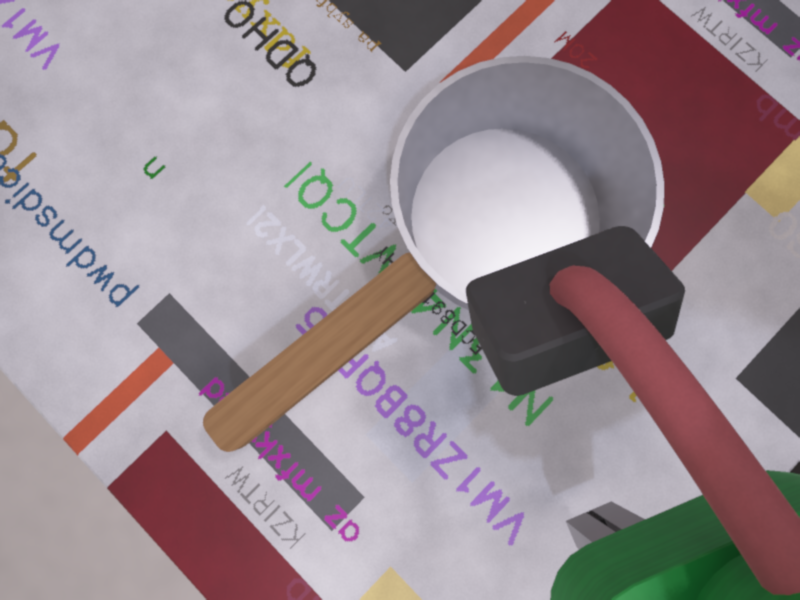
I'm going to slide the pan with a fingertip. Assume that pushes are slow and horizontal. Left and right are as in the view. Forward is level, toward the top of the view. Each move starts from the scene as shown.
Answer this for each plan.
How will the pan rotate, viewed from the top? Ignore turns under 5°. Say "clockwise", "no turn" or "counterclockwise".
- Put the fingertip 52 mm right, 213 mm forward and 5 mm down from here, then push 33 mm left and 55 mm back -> clockwise
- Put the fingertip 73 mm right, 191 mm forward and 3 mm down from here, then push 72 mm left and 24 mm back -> no turn
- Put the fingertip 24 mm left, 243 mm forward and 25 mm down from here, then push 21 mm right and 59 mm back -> clockwise
